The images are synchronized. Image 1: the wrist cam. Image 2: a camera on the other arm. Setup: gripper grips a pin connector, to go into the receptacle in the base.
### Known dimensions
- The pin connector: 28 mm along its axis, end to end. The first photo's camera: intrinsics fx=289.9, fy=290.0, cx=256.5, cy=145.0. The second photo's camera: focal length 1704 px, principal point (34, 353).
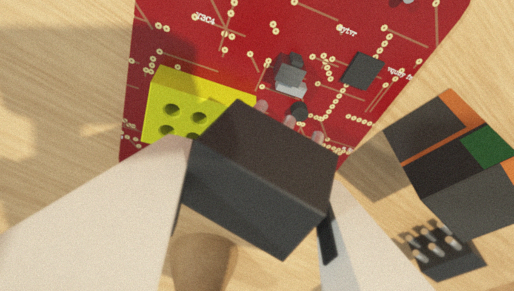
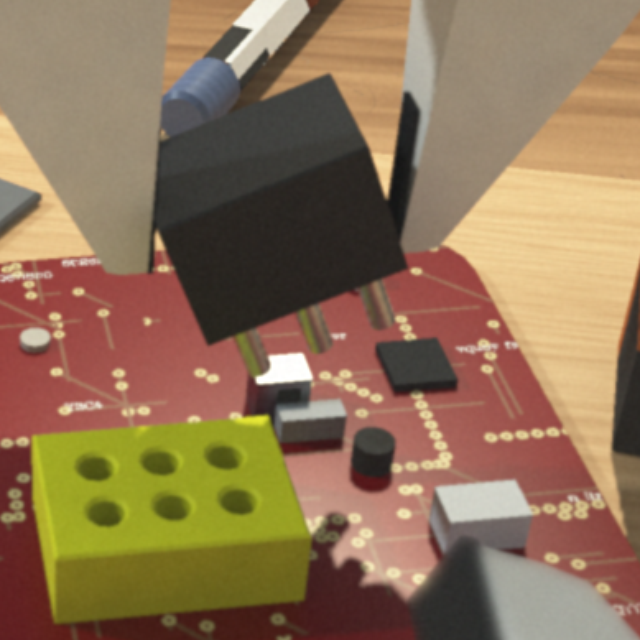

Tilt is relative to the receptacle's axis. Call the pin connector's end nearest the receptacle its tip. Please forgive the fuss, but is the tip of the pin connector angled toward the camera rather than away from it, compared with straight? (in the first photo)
No
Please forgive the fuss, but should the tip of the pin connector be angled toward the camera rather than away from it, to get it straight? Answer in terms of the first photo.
Yes
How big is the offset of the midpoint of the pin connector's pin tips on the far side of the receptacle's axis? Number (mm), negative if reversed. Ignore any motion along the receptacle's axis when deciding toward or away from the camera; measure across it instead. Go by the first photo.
-9.2
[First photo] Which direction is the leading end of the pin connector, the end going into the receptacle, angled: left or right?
right
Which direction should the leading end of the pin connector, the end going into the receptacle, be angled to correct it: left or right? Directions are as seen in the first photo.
left
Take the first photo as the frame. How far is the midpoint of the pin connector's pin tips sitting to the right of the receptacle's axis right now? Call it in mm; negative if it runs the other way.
24.2
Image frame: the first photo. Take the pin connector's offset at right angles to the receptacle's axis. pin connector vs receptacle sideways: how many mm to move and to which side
24.2 mm, left
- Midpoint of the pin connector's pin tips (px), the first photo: (283, 132)
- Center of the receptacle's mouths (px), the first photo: (196, 129)
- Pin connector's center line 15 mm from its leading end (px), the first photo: (265, 165)
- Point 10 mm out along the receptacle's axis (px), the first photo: (191, 151)
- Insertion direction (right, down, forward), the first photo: [-0.01, -0.65, 0.76]
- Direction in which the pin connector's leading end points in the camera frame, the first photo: [0.33, -0.52, 0.79]
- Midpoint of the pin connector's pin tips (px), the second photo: (312, 325)
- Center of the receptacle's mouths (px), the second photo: (167, 482)
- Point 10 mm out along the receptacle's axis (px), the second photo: (170, 418)
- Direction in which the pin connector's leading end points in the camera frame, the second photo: [0.37, 0.70, 0.61]
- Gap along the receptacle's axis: 10.2 mm
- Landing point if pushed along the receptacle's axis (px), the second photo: (305, 388)
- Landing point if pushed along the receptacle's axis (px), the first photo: (280, 110)
